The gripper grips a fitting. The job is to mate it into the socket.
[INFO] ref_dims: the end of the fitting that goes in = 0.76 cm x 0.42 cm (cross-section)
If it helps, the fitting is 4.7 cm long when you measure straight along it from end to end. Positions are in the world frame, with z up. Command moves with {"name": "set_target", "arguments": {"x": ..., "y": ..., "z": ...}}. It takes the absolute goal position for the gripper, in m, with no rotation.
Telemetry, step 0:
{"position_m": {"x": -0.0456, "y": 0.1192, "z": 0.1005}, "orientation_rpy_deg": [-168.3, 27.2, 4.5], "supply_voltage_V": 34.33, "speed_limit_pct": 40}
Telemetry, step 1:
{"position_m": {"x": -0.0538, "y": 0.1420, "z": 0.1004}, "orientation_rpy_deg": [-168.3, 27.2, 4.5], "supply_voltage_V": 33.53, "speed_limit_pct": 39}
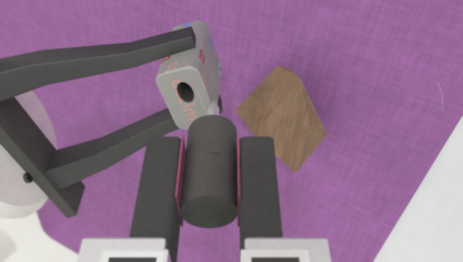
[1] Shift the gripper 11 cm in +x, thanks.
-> {"name": "set_target", "arguments": {"x": 0.0562, "y": 0.1420, "z": 0.1004}}
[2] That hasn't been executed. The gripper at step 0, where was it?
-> {"x": -0.0456, "y": 0.1192, "z": 0.1005}
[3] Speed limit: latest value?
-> 39%
